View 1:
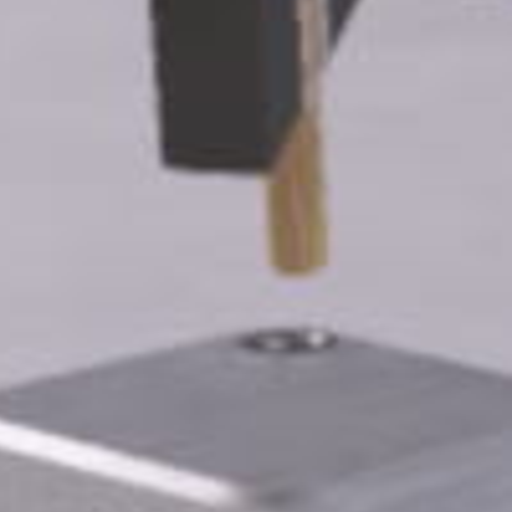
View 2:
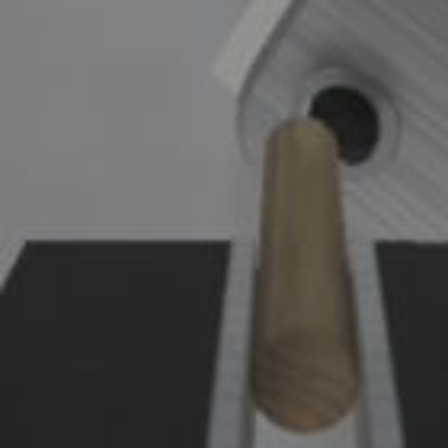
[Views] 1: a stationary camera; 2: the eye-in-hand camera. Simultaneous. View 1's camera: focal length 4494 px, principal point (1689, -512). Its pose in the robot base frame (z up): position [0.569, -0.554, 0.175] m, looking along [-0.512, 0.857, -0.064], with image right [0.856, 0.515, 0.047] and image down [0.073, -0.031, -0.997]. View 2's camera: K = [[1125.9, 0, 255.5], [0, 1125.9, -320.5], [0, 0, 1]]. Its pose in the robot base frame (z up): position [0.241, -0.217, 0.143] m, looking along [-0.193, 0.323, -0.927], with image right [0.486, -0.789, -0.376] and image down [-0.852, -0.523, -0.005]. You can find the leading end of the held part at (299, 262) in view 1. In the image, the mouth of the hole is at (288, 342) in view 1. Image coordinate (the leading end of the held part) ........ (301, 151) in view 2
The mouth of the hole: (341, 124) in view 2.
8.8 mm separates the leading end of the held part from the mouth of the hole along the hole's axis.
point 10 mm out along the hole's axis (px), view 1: (290, 253)
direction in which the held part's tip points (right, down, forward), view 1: [-0.07, 0.91, 0.40]
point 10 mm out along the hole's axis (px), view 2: (306, 166)
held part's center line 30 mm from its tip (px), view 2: (303, 344)
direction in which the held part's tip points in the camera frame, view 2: [0.04, 0.03, 1.00]
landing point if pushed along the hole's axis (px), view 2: (332, 115)
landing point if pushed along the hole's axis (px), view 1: (296, 340)
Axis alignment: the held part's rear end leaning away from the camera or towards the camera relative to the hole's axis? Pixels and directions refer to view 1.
towards
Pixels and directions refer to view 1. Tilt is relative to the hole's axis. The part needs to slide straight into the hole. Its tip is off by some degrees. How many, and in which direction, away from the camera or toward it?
20 degrees, away from the camera.
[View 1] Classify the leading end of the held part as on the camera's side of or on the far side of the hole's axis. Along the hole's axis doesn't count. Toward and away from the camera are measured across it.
far side
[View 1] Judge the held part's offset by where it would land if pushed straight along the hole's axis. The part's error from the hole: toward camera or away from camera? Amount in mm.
Away from camera, 0.7 mm.
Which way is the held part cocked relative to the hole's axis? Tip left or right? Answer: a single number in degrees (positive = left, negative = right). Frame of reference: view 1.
-4
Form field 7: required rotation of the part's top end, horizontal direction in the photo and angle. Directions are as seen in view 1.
Right, 4°
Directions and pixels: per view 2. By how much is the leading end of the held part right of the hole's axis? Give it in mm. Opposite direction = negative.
-0.9
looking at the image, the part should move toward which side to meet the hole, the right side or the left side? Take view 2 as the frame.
the right side
